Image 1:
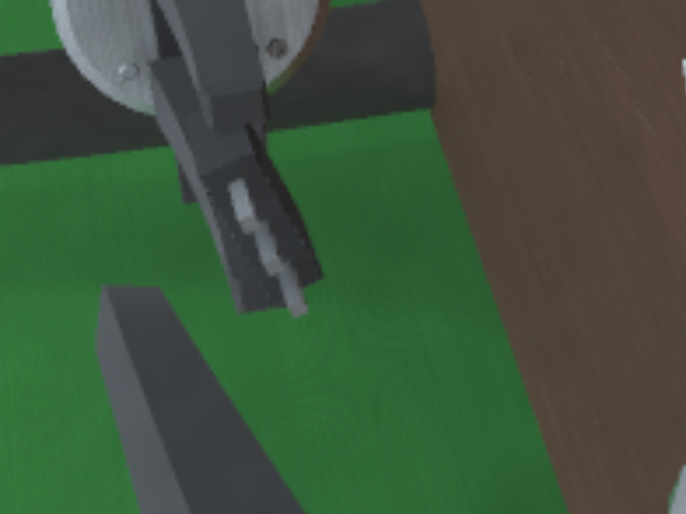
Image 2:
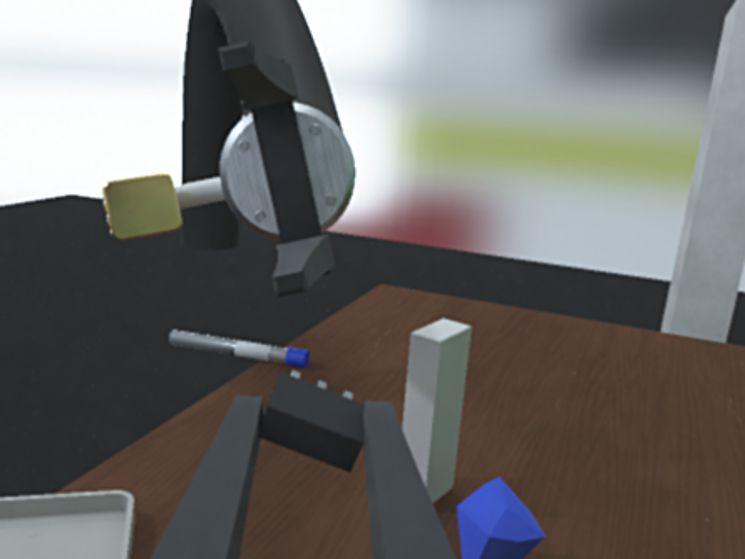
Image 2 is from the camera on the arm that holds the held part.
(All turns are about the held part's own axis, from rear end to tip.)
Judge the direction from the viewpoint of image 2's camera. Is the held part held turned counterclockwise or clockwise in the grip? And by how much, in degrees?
clockwise, 19 degrees
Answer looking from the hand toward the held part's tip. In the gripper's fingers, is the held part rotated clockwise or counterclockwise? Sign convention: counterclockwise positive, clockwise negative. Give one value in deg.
-19
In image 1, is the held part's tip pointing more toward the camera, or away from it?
toward
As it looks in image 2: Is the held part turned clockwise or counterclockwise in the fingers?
clockwise
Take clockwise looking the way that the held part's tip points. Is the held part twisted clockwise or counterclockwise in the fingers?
clockwise
